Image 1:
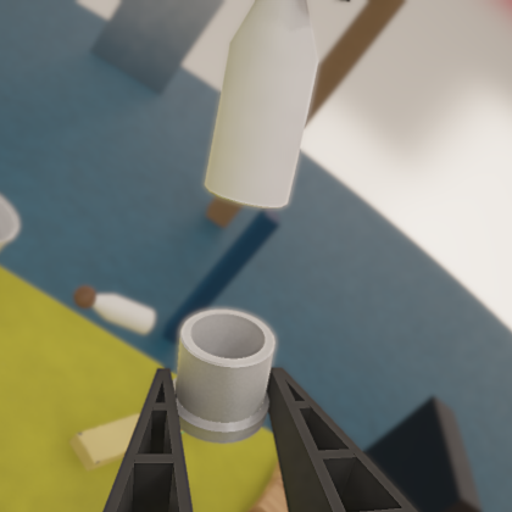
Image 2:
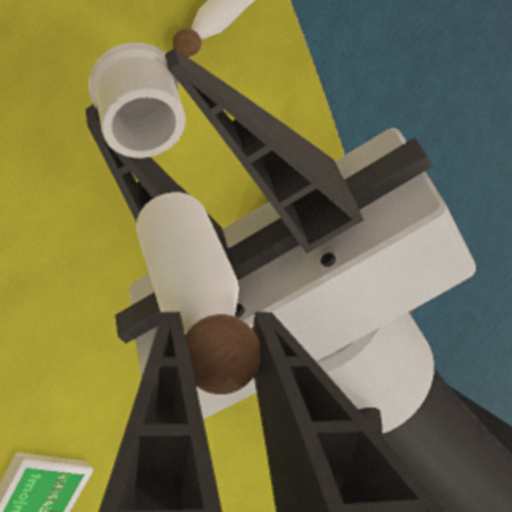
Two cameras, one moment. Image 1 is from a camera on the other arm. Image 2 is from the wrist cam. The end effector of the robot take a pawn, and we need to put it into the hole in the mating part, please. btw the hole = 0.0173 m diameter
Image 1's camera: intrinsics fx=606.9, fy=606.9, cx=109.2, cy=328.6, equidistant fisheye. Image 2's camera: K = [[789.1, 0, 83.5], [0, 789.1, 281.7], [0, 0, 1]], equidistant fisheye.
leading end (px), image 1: [245, 194]
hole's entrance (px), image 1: [228, 335]
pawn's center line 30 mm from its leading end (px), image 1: [275, 41]
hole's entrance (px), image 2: [143, 124]
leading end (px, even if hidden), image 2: [171, 223]
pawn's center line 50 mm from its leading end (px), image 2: [225, 366]
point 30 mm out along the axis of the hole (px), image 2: [161, 196]
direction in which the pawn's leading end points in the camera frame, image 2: [-0.11, -0.57, 0.81]
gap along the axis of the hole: 36 mm
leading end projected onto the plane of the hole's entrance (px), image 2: [149, 134]
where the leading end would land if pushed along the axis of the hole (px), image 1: [227, 343]

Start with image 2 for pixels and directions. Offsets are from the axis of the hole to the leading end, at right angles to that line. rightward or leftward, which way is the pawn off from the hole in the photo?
rightward

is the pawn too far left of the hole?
no

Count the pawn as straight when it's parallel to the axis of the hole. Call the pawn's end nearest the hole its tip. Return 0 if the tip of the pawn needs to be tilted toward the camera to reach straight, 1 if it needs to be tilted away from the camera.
0

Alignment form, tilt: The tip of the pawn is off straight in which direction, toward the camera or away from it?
The tip is off straight by 9.4° away from the camera.

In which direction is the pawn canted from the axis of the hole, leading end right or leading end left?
left

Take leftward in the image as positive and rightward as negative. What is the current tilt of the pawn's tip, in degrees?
4.0°

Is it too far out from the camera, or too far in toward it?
Too far out from the camera, 3 mm.

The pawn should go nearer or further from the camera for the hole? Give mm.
Nearer, 3 mm.
